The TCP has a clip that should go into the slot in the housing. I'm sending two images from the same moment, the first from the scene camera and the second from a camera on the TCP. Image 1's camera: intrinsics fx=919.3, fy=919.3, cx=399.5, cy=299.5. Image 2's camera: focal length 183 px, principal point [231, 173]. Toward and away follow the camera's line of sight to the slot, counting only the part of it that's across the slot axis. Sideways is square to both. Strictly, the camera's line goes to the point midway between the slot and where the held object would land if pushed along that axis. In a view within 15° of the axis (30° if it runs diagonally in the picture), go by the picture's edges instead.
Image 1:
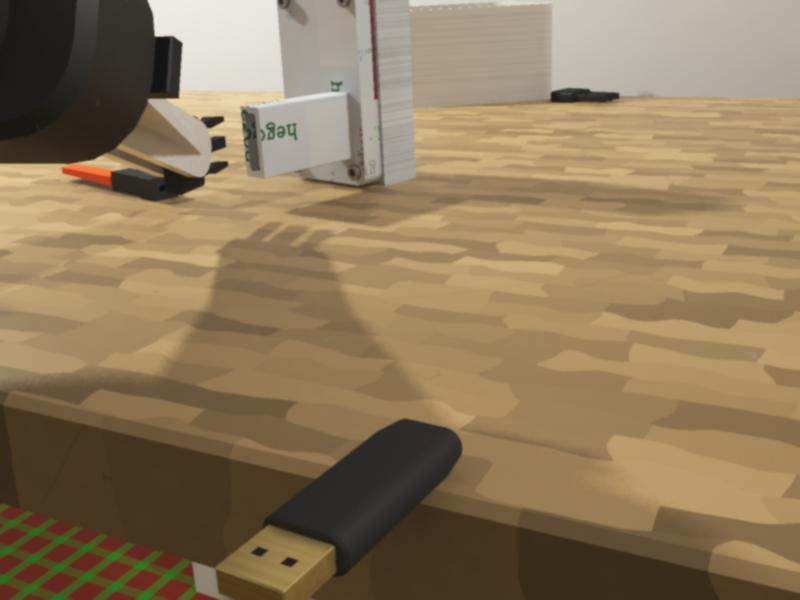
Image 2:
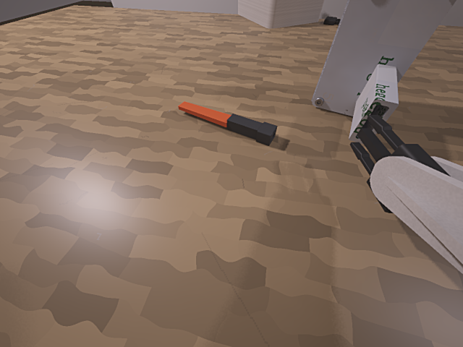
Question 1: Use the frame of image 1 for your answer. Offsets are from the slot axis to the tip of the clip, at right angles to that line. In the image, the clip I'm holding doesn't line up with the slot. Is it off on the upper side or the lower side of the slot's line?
upper
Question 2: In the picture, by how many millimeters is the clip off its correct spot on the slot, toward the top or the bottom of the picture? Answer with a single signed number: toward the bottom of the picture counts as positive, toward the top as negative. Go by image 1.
-2.6 mm
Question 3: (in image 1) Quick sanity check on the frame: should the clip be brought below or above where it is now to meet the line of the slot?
Below
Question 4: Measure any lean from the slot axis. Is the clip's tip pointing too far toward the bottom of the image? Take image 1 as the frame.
No
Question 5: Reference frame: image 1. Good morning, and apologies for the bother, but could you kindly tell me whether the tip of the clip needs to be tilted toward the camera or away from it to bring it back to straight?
Toward
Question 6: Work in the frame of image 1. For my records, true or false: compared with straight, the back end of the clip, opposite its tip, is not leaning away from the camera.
True
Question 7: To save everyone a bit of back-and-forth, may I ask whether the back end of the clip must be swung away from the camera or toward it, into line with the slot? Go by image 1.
Away
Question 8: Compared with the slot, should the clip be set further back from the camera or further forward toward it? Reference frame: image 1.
Further forward
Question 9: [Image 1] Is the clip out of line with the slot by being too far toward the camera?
No
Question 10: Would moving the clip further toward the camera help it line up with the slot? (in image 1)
Yes
